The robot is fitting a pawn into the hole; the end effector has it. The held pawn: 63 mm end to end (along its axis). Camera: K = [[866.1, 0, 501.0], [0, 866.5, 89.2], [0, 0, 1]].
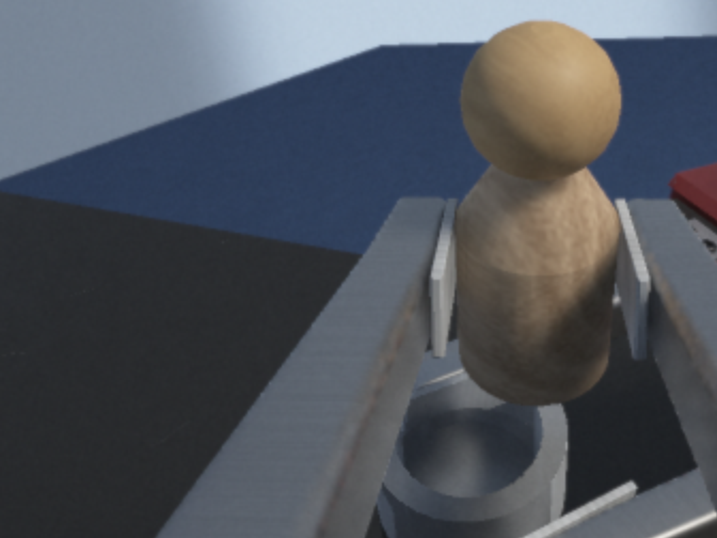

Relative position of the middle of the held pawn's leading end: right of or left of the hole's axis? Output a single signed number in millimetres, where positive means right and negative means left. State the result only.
+12.0
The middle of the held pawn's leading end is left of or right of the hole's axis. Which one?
right
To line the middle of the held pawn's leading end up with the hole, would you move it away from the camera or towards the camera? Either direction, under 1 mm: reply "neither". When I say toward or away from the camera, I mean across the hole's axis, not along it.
towards
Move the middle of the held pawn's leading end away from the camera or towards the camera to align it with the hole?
towards
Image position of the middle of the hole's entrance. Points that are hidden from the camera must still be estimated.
[468, 428]
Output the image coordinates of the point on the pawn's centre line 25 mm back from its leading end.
[536, 236]
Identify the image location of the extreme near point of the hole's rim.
[466, 497]
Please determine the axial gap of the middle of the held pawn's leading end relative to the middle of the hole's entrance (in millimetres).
19.2
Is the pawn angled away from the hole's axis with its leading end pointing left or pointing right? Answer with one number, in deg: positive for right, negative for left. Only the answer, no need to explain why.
-1
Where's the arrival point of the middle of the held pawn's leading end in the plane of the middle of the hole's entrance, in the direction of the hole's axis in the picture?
[532, 418]
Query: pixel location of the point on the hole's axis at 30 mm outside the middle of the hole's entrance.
[463, 313]
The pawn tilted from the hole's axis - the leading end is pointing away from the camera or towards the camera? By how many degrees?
2° towards
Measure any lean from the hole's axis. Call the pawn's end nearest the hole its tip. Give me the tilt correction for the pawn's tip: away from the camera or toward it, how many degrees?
Away from the camera, 2°
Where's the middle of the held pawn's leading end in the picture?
[533, 347]
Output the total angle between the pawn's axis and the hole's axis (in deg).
2
